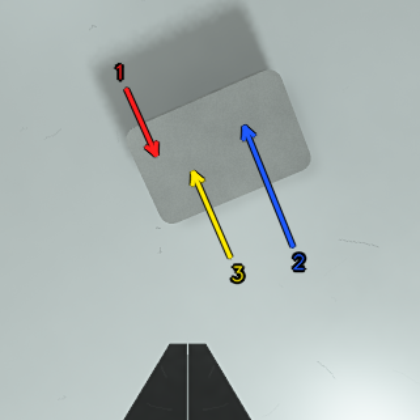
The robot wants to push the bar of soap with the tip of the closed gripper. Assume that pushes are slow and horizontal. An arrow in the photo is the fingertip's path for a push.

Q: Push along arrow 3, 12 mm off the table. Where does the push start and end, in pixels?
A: From (229, 256) to (193, 172)

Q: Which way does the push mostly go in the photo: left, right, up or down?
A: up

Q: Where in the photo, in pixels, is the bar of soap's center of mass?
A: (217, 146)

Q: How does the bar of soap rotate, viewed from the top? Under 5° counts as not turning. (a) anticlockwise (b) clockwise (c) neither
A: b
